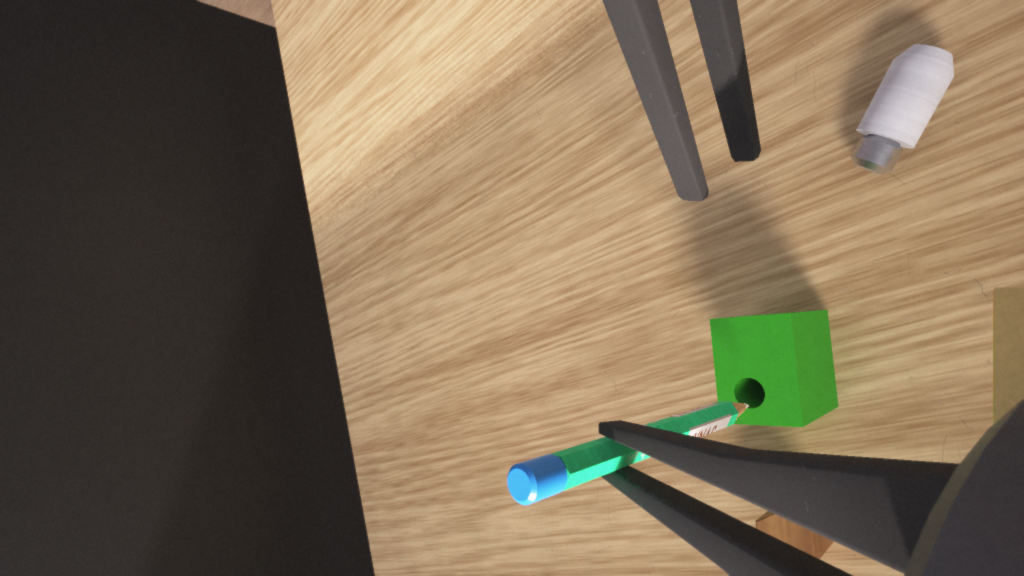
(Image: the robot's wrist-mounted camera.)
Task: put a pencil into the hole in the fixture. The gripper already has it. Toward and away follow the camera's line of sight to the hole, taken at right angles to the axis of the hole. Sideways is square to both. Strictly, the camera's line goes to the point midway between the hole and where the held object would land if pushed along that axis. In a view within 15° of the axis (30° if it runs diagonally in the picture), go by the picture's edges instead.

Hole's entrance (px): (749, 393)
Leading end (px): (747, 405)
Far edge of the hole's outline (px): (735, 398)
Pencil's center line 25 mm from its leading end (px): (719, 414)
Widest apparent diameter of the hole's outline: 32 px
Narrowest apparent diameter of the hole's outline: 29 px
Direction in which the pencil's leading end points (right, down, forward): [0.69, 0.00, 0.72]
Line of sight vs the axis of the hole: 22°
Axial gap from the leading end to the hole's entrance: 17 mm
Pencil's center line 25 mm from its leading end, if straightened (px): (722, 415)
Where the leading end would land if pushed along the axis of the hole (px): (762, 399)

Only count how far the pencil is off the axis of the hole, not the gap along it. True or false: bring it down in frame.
False

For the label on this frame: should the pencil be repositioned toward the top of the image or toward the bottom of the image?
Top

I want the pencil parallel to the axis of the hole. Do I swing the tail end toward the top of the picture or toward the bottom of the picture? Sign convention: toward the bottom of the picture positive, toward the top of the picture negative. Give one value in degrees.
1

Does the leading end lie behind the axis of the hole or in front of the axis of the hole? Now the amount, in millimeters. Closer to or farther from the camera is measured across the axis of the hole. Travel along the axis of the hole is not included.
4 mm in front

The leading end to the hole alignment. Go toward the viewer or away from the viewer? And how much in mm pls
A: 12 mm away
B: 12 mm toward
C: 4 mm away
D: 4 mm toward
C

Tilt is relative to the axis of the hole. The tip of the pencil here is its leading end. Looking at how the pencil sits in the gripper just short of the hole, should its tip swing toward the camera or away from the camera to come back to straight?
Its tip should swing 2° away from the camera.
